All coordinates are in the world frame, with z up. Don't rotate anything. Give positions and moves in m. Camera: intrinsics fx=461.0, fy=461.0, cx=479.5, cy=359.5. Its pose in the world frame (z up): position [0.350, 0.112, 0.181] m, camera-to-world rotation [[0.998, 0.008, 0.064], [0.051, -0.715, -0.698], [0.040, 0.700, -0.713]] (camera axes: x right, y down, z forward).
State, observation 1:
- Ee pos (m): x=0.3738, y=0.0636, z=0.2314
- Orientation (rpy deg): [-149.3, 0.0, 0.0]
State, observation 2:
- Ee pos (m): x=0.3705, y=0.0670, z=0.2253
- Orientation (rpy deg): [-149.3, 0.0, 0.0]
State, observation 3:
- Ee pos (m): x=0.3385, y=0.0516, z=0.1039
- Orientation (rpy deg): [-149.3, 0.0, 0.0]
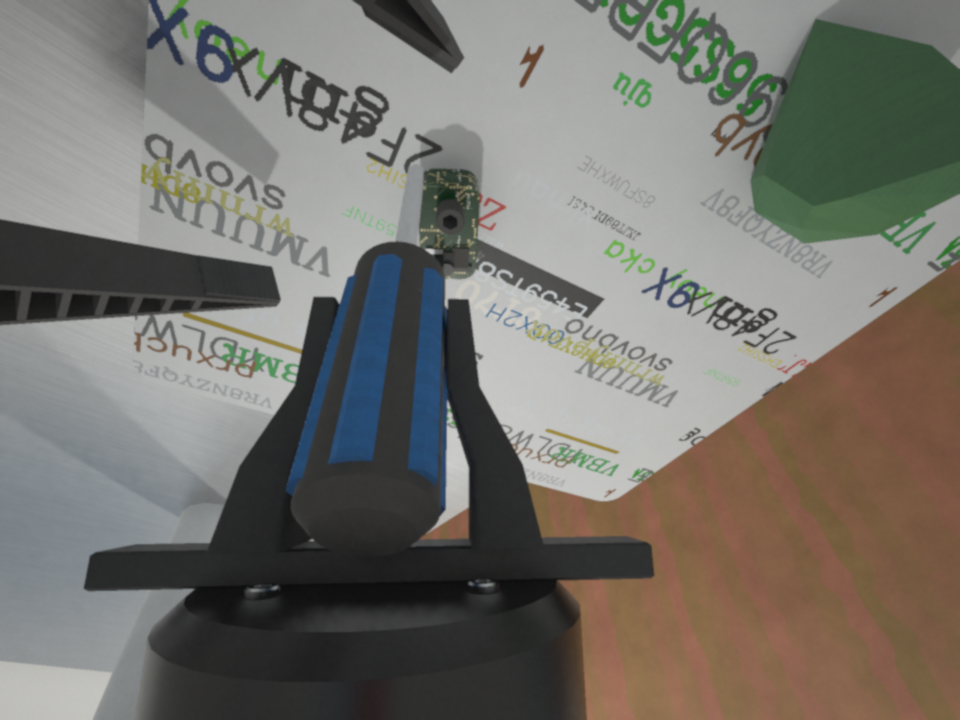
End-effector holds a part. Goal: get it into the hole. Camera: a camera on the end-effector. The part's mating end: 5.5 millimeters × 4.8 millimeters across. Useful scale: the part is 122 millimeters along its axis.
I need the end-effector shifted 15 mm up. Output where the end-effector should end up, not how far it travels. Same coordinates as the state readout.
x=0.3385, y=0.0516, z=0.1189
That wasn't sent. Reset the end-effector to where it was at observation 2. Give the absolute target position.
x=0.3705, y=0.0670, z=0.2253
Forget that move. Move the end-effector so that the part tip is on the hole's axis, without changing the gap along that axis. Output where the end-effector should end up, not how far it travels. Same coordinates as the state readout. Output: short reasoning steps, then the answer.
Now at x=0.3385, y=0.0516, z=0.1039
Move by x=0.0112, y=-0.0218, z=0.0000
x: 0.3385 + 0.0112 = 0.3497
y: 0.0516 - 0.0218 = 0.0298
z: 0.1039 + 0.0000 = 0.1039
=> x=0.3497, y=0.0298, z=0.1039
